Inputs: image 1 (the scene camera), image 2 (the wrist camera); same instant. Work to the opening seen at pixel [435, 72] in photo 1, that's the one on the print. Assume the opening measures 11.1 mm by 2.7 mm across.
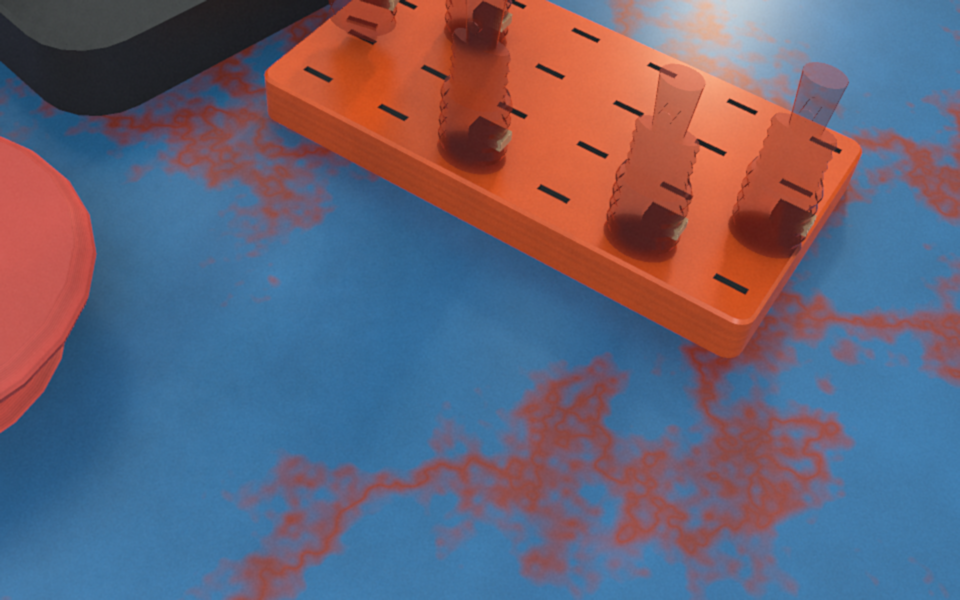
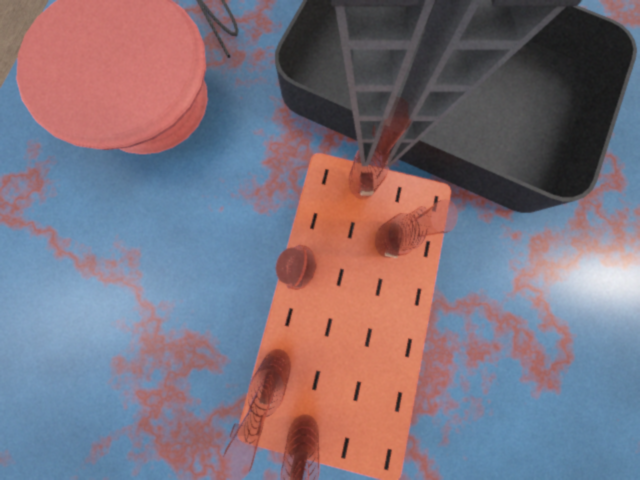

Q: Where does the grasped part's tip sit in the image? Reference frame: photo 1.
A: (361, 36)

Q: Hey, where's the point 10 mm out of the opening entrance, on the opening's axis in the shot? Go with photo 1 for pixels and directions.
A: (436, 49)

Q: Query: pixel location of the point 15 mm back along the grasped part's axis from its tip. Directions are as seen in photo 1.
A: (362, 2)

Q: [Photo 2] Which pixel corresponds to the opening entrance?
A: (351, 230)

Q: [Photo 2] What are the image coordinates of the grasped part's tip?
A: (360, 185)

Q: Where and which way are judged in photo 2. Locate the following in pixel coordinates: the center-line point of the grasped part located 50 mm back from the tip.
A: (380, 147)

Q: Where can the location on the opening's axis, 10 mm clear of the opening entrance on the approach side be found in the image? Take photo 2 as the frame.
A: (353, 227)

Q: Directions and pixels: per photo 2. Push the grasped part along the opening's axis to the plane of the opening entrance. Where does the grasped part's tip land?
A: (360, 186)

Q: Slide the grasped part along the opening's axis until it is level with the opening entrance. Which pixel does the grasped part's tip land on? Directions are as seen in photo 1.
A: (361, 38)

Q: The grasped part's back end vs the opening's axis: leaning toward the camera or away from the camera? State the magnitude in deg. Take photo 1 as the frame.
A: Toward, 1°

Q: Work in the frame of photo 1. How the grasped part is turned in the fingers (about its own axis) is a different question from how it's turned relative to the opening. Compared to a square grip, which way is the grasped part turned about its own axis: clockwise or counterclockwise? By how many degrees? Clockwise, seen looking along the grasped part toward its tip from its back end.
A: 0°

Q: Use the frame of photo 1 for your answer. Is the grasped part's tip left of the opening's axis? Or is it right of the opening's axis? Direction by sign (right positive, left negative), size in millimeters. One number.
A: -25.8

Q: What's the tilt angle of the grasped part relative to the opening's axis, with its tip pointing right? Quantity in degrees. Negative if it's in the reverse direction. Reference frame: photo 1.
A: -1

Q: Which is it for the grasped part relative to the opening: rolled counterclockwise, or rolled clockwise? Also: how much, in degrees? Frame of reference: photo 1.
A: Counterclockwise, 14°

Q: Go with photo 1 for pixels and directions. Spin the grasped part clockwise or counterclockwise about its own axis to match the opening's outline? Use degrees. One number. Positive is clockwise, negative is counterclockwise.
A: +14

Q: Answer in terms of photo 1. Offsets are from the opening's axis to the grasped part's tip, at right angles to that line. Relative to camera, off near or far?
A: Far

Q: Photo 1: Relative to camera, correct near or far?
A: Near
